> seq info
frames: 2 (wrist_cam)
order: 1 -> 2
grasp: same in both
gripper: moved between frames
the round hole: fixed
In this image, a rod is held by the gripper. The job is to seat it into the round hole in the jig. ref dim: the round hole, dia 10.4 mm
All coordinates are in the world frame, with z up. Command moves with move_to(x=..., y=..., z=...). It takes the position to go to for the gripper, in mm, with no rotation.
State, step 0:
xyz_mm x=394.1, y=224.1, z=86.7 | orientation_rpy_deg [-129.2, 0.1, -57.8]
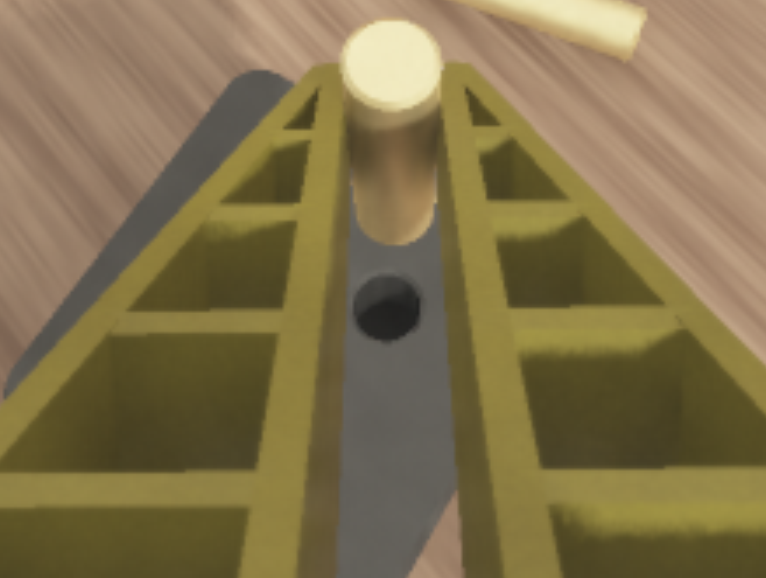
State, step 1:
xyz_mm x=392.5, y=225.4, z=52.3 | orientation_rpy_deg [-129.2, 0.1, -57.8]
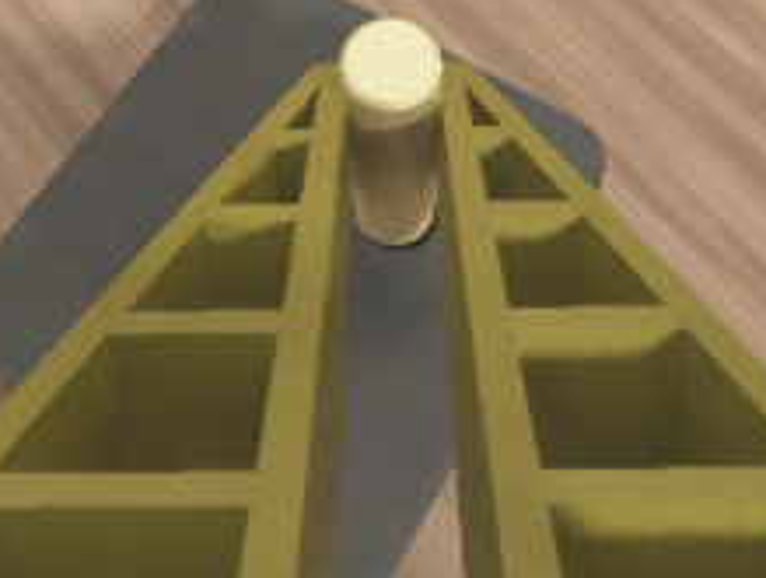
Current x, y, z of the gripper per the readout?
x=392.5, y=225.4, z=52.3

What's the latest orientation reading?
[-129.2, 0.1, -57.8]
